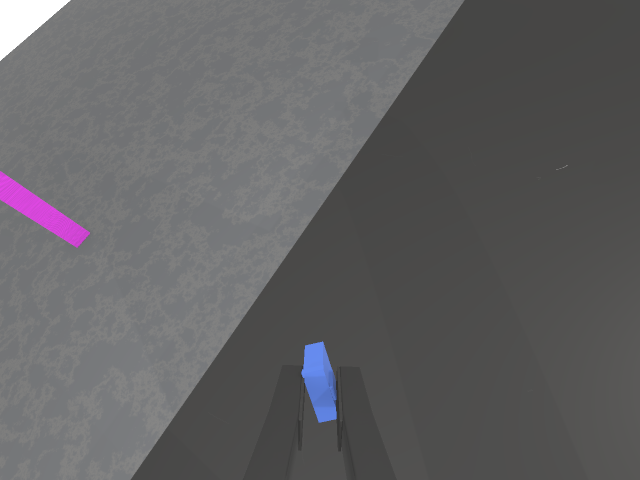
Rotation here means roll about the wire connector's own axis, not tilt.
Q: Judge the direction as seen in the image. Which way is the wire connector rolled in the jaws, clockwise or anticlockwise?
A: Anticlockwise
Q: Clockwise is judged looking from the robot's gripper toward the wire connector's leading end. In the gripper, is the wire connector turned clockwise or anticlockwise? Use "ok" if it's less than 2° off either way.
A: Anticlockwise
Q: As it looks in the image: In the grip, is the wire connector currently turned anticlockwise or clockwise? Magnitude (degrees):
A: Anticlockwise, 17°
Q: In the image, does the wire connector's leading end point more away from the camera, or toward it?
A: Away
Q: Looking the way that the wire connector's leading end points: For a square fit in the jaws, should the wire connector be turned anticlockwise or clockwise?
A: Clockwise
